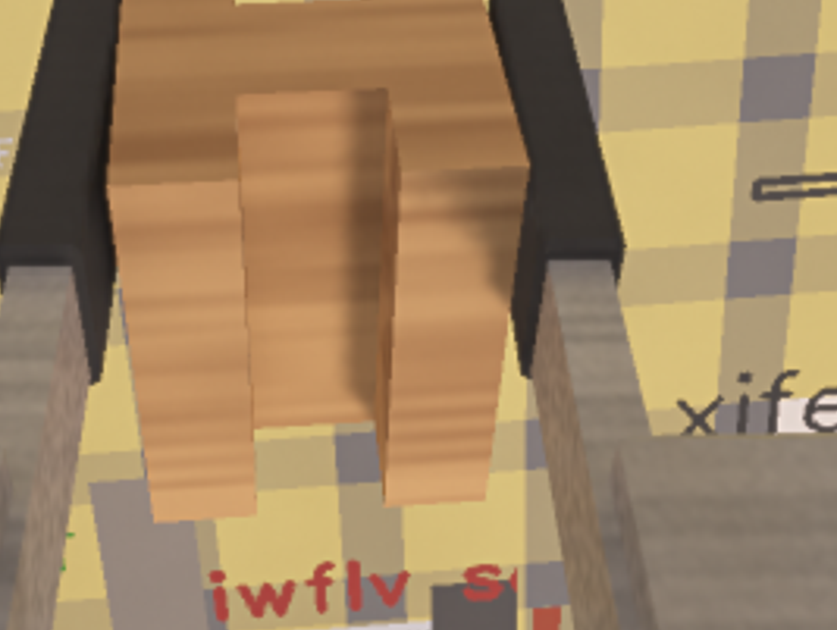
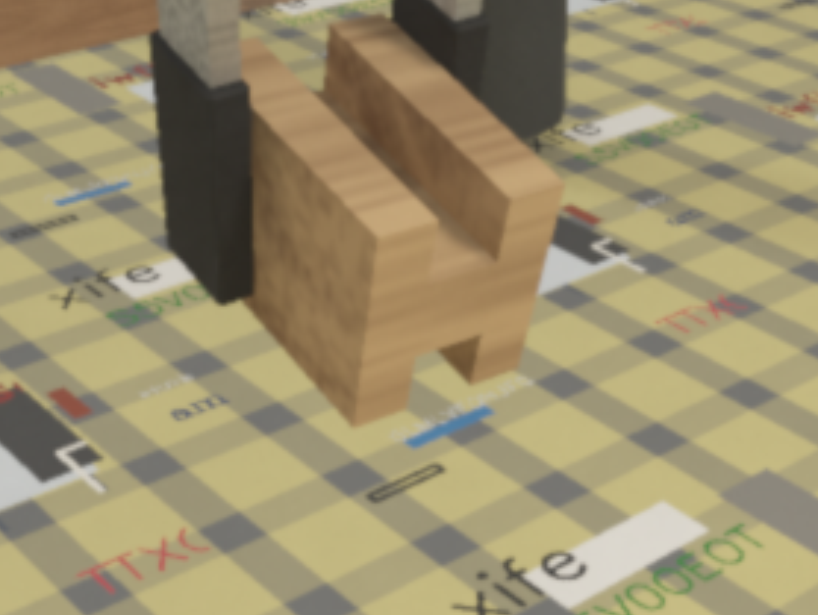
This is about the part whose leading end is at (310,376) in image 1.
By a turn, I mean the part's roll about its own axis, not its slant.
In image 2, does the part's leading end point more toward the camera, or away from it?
Toward

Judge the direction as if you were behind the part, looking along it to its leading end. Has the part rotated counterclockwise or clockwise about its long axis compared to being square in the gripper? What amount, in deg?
3 deg counterclockwise

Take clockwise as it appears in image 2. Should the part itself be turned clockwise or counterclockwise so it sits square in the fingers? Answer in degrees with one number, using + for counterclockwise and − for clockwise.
3

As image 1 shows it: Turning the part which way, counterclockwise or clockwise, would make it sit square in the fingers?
Clockwise
